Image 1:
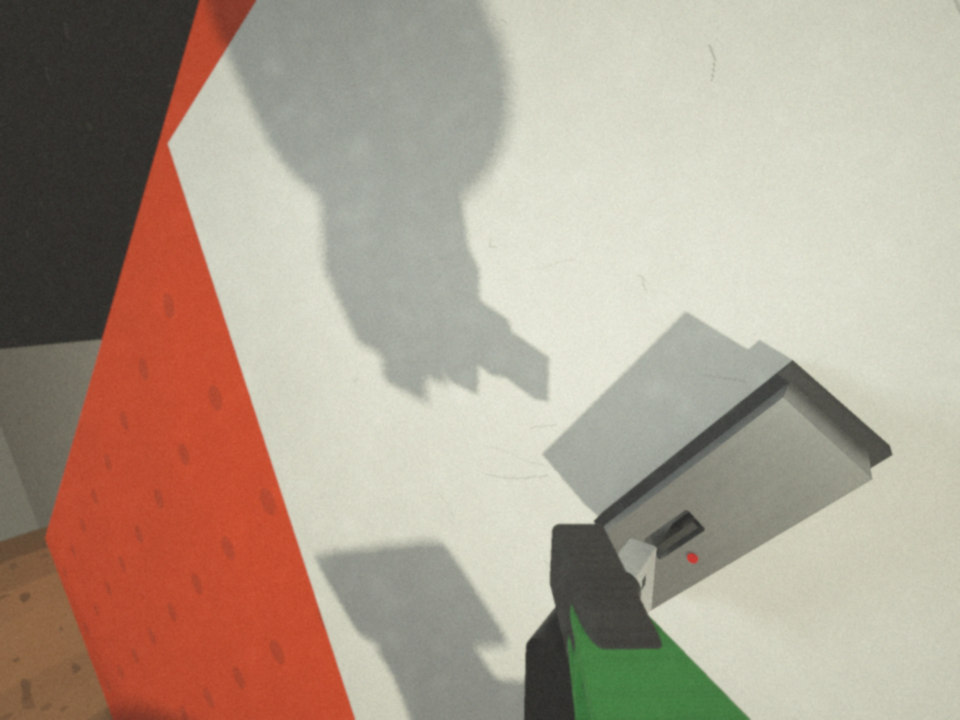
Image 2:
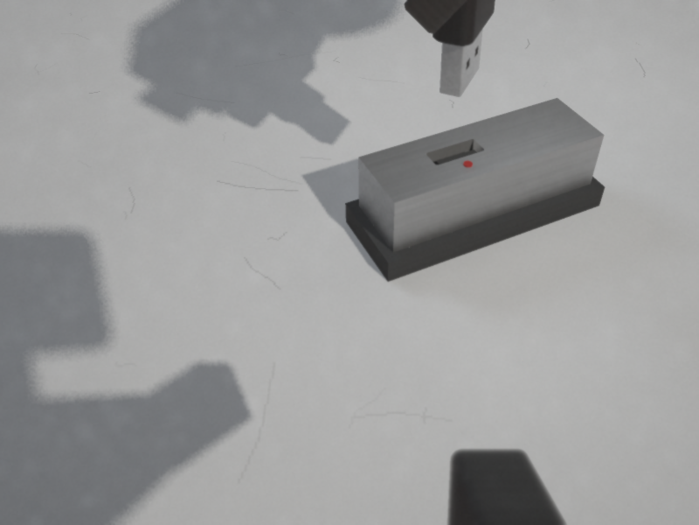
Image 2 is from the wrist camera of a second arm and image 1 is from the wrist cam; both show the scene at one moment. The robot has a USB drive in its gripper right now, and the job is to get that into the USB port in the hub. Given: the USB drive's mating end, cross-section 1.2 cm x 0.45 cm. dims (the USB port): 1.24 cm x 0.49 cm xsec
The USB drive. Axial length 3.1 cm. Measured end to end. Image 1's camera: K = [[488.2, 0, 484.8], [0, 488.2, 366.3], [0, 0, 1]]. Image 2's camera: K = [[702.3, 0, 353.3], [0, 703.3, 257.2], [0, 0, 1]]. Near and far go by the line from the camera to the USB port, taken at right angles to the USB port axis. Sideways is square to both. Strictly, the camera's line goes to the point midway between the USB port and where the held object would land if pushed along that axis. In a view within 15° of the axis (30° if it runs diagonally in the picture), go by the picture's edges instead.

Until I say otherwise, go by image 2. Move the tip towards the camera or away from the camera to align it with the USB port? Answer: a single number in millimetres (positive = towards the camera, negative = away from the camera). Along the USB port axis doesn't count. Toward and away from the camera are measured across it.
+0.9
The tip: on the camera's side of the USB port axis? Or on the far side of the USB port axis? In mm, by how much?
Far side, 0.9 mm
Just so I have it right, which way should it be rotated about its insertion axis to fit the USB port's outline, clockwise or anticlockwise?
Clockwise
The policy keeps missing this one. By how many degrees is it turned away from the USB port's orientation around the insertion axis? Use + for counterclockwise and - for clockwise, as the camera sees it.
40°
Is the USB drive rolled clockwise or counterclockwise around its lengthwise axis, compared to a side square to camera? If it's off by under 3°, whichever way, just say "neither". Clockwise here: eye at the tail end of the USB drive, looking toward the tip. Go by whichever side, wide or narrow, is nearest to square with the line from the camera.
Clockwise
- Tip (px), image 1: [641, 573]
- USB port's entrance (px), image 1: [672, 535]
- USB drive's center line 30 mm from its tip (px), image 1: [556, 698]
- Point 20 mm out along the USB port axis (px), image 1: [639, 588]
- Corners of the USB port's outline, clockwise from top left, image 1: [642, 540], [686, 508], [706, 529], [659, 560]
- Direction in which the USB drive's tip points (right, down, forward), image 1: [0.59, -0.17, 0.78]
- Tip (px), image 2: [459, 80]
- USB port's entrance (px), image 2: [455, 151]
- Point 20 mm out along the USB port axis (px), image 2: [463, 70]
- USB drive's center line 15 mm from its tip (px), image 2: [464, 10]
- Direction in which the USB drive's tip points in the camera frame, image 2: [0.04, 0.70, 0.71]
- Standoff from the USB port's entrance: 17.0 mm
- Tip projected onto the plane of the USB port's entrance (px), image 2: [452, 149]
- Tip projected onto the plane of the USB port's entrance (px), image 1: [668, 530]
